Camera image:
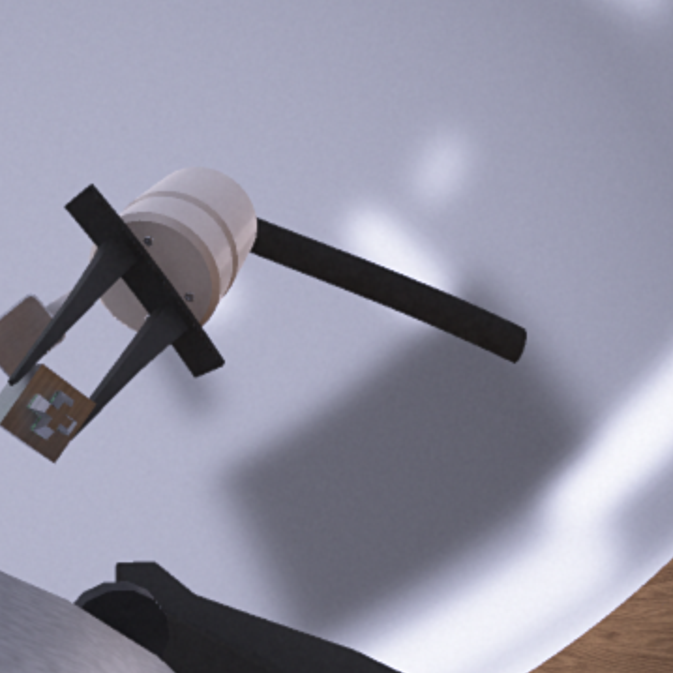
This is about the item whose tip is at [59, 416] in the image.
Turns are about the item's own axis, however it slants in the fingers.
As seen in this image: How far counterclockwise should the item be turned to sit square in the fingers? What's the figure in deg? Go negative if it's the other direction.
-14
